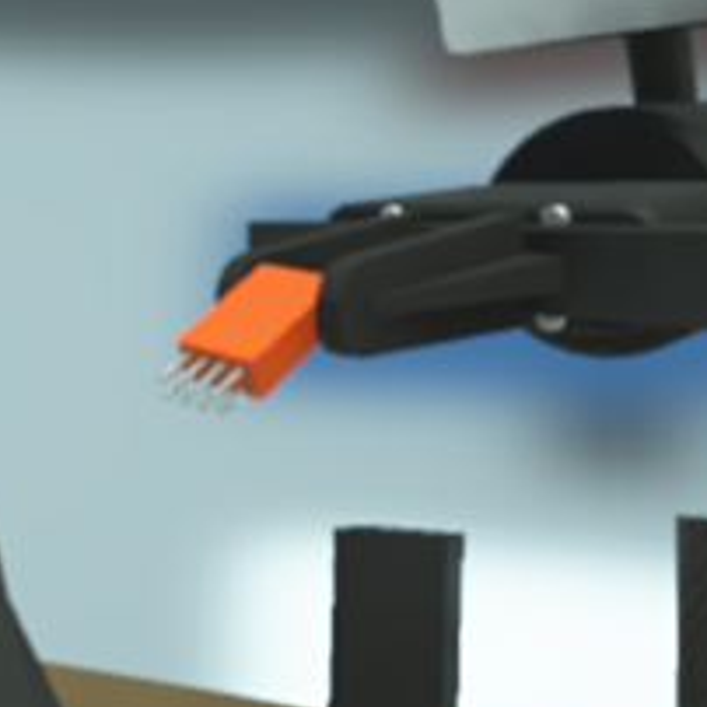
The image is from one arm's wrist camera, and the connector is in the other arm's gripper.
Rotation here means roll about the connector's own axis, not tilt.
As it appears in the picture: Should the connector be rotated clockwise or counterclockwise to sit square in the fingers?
Counterclockwise
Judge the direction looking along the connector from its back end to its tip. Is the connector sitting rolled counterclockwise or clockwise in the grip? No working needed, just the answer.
Counterclockwise
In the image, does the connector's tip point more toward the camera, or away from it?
Toward
